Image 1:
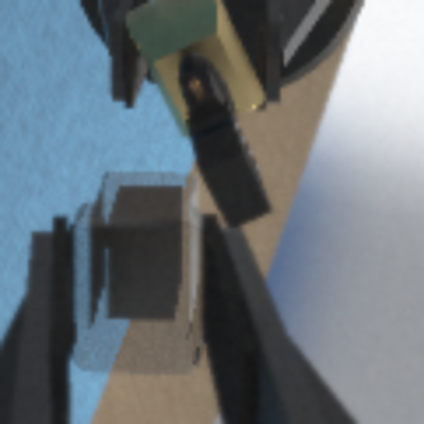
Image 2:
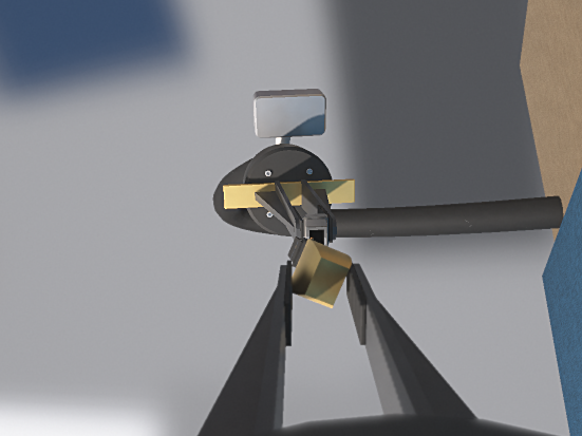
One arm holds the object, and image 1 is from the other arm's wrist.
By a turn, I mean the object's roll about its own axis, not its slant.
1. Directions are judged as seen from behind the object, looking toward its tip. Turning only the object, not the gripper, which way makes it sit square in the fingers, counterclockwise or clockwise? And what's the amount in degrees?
Counterclockwise, 25°
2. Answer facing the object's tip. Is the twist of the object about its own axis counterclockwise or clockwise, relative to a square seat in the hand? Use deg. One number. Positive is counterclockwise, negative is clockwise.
25
